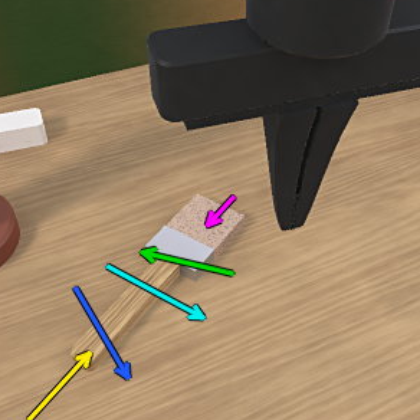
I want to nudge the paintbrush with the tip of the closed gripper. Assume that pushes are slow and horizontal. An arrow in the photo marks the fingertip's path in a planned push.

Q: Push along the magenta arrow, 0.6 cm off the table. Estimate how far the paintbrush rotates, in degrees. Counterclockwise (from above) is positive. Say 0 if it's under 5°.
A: 0
